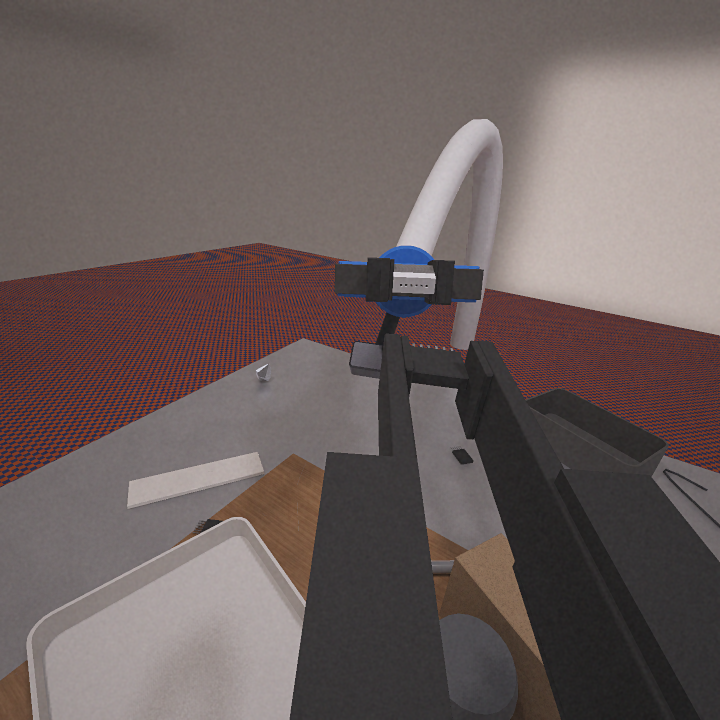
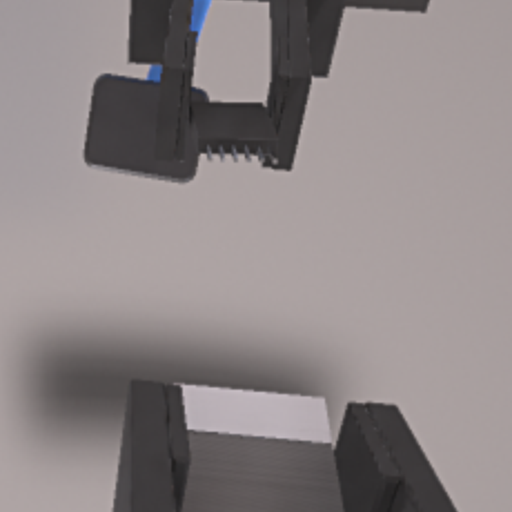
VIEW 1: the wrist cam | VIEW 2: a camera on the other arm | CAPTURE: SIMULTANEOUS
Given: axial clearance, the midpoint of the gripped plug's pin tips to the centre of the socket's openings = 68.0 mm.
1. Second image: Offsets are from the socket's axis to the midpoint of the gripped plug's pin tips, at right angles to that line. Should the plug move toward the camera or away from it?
toward
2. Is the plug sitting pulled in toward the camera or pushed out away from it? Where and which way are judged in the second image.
Pushed out away from the camera, 2 mm.
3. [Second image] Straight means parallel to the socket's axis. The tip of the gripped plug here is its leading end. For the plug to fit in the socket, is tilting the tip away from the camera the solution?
Yes
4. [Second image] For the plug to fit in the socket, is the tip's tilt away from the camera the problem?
No
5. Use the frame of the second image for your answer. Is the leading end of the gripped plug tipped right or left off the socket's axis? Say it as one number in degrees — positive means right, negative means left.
4.9
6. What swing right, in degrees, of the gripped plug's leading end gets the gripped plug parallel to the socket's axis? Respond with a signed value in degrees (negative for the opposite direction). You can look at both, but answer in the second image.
-4.9
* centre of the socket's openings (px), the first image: (413, 285)
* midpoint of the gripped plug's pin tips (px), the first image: (432, 346)
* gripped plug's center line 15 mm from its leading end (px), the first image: (434, 361)
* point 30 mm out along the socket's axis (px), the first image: (415, 307)
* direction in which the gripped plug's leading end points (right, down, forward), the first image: [0.14, -0.34, 0.93]
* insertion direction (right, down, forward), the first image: [0.10, -0.49, 0.87]
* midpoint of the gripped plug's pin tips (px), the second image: (242, 160)
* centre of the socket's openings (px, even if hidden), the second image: (243, 410)
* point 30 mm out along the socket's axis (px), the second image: (232, 276)
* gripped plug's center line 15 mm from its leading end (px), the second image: (233, 132)
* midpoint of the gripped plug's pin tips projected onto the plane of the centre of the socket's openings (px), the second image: (270, 418)
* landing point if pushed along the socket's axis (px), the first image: (422, 283)
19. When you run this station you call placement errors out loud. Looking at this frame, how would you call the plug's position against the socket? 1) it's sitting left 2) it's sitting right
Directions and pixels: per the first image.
2
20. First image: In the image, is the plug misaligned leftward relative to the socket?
No
